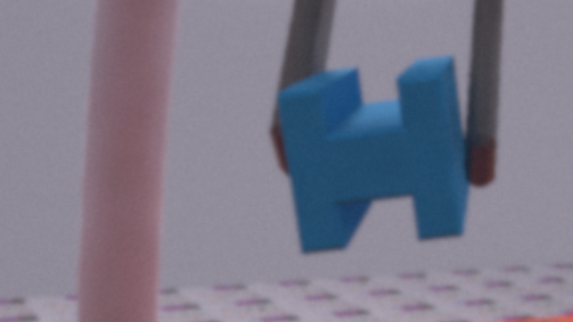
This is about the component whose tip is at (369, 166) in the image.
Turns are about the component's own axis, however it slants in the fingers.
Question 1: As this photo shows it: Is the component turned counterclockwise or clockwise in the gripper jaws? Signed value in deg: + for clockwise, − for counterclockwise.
-10
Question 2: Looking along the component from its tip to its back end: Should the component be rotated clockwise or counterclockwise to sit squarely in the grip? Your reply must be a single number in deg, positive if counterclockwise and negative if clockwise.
-10
